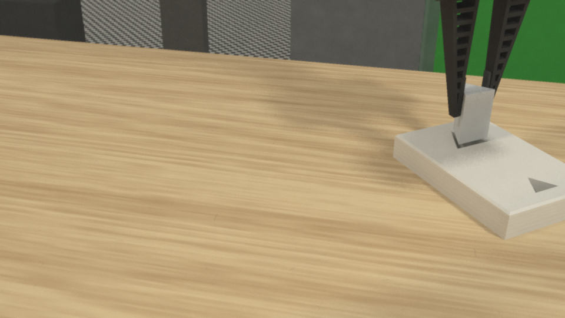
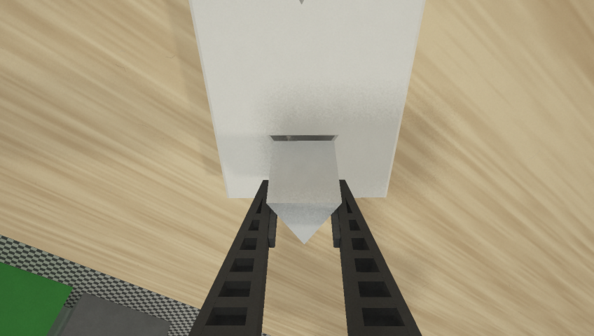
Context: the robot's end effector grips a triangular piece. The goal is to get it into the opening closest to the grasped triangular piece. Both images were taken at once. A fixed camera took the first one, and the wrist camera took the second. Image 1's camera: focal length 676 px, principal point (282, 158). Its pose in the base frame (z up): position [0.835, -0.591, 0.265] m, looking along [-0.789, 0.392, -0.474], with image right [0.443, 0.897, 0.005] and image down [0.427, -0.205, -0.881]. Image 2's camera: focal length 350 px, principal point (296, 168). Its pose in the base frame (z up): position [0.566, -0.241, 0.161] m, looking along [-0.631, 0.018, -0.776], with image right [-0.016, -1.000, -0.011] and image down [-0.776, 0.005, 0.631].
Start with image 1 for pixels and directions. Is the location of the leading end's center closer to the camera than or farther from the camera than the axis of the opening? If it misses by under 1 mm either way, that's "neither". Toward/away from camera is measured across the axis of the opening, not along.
neither

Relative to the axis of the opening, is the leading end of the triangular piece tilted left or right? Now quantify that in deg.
0 degrees

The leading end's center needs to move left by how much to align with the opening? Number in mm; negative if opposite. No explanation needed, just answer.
-0.2

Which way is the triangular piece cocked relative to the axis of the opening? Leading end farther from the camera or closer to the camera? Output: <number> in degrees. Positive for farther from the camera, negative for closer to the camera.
0
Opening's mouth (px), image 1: (466, 139)
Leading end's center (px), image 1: (466, 136)
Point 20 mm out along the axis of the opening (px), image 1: (469, 116)
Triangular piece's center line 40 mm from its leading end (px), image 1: (473, 90)
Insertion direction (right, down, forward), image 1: [-0.01, 0.88, 0.47]
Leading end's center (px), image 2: (303, 154)
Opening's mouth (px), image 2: (302, 151)
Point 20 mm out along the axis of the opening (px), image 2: (302, 178)
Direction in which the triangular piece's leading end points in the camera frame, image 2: [0.01, -0.63, 0.77]
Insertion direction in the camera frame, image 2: [0.01, -0.63, 0.78]
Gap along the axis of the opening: 2.6 mm
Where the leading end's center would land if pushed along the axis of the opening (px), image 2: (303, 151)
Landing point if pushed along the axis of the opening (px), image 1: (465, 139)
